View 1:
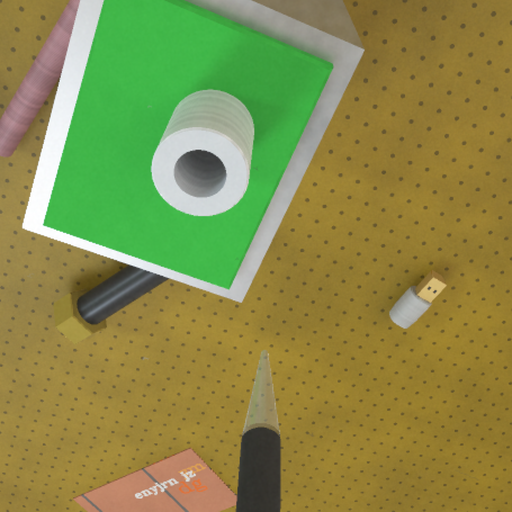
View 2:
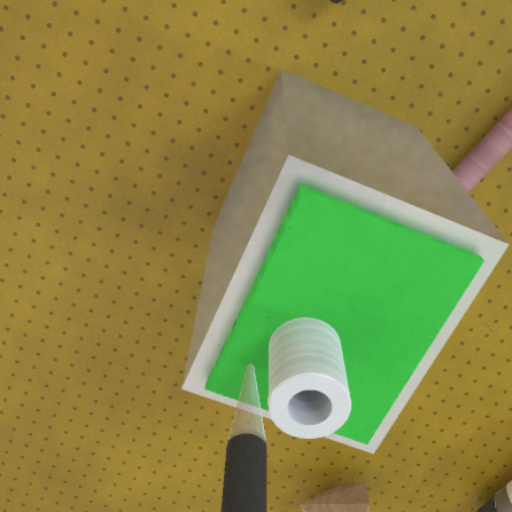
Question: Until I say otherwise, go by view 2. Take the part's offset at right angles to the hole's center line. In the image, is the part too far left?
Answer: Yes

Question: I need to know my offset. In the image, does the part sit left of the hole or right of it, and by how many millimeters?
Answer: Left of it, 11.7 mm

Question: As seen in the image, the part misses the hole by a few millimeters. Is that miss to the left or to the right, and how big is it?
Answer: To the left, 11.7 mm

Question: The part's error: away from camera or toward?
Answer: Toward the camera.

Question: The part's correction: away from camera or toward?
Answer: Away from the camera.
